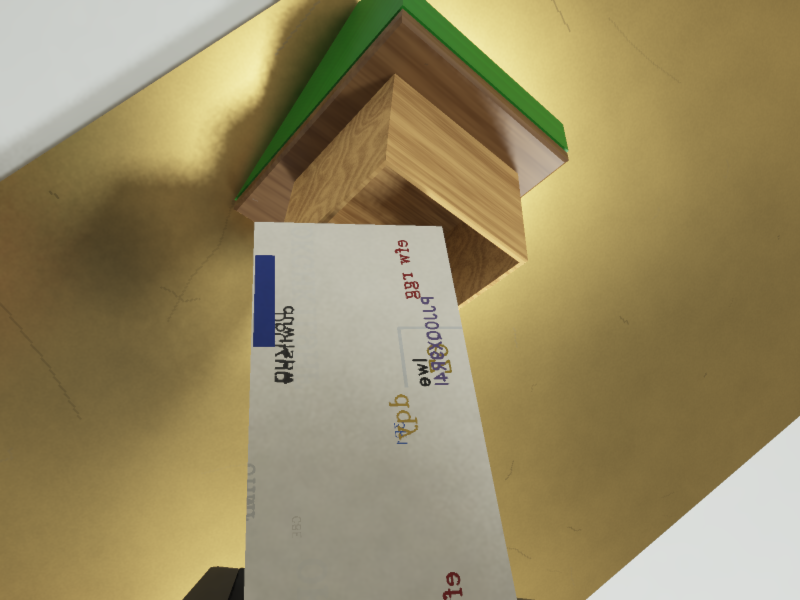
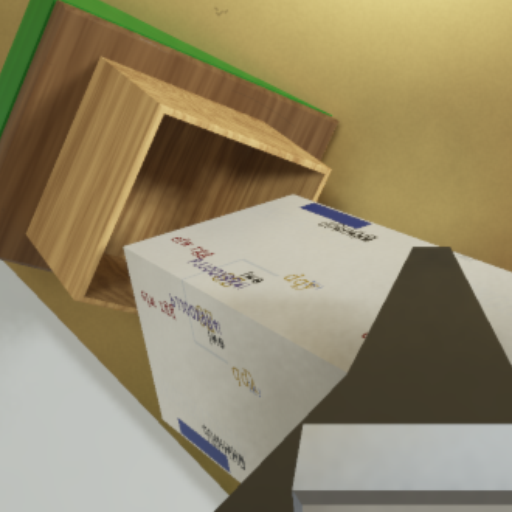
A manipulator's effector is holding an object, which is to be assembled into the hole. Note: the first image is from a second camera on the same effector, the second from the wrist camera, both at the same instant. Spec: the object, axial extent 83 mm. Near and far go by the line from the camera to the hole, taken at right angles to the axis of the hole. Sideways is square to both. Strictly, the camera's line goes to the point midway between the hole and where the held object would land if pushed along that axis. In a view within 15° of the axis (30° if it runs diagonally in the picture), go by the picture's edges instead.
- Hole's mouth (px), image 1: (397, 265)
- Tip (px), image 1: (343, 283)
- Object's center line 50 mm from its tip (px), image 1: (362, 540)
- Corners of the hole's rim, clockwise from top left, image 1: (280, 268), (386, 165), (519, 262), (406, 342)
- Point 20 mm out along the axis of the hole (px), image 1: (392, 339)
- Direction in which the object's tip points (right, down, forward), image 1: [-0.11, -0.79, 0.60]
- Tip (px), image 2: (228, 305)
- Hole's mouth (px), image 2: (210, 232)
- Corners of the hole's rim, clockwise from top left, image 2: (164, 113), (325, 174), (249, 334), (84, 296)
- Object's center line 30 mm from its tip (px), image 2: (316, 354)
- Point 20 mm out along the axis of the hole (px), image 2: (258, 278)
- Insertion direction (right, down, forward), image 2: [-0.56, -0.43, 0.71]
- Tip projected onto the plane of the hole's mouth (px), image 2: (208, 284)
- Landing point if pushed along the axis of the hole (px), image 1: (347, 253)
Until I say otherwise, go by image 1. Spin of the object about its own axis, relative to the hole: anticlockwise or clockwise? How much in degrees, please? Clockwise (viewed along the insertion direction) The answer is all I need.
Anticlockwise, 32°
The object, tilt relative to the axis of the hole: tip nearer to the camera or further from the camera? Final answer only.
Nearer
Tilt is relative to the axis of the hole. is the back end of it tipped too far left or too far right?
right
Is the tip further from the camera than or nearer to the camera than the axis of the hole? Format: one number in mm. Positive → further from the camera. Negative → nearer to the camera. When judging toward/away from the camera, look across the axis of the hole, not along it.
-2
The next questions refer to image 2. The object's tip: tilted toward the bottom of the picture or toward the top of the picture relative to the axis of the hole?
Down
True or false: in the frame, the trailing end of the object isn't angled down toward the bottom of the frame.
True
